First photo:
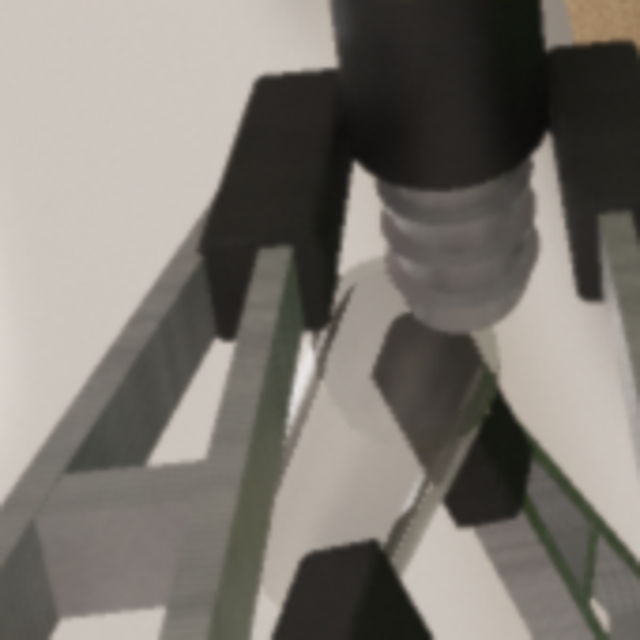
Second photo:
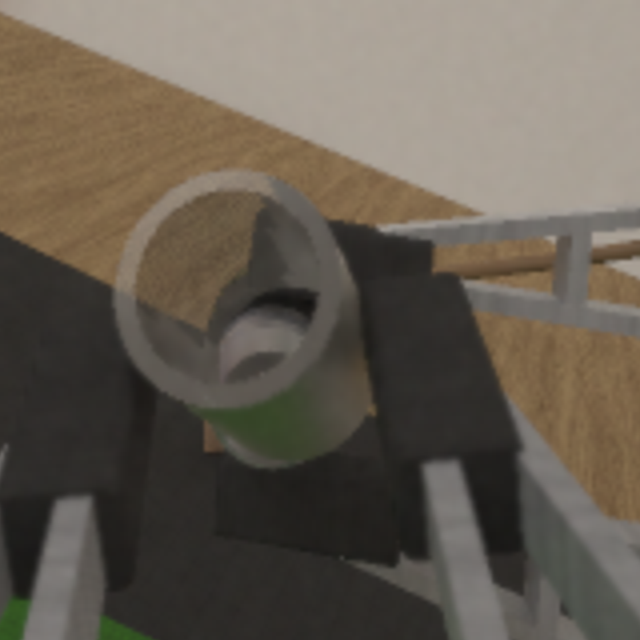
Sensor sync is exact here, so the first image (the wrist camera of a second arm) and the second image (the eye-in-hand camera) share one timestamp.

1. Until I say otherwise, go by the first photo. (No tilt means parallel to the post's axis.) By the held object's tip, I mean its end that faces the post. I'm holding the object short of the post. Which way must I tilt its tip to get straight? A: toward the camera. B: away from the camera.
B
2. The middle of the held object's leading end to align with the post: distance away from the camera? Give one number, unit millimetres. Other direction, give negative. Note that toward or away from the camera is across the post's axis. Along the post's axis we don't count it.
1
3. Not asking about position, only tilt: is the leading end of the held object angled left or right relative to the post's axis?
Right
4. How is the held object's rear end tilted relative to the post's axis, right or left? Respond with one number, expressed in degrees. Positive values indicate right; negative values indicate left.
-20
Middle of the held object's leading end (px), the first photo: [408, 343]
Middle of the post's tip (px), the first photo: [466, 283]
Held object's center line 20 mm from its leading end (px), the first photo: [362, 447]
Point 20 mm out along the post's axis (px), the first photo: [481, 432]
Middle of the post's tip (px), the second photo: [270, 407]
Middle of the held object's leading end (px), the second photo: [290, 361]
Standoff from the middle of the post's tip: 6 mm
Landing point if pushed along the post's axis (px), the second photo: [289, 351]
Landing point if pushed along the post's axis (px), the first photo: [403, 300]
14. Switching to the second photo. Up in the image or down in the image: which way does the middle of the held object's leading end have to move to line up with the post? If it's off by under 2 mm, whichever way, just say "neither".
Down
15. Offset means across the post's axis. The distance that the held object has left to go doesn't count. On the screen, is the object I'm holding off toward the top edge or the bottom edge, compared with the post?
top
